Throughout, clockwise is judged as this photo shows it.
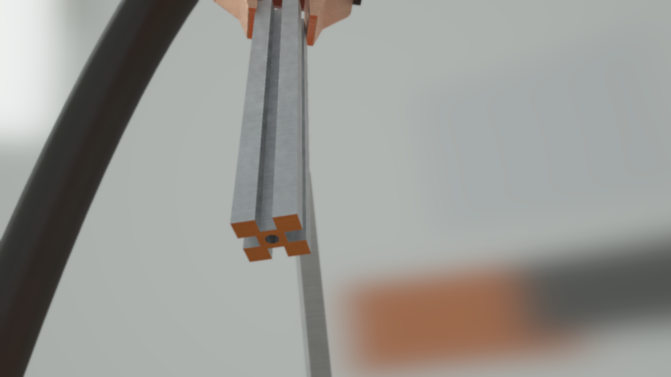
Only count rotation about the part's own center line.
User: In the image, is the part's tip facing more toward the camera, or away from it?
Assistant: Toward
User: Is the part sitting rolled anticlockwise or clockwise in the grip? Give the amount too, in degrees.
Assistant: Anticlockwise, 19°
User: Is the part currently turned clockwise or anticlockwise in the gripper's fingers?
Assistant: Anticlockwise
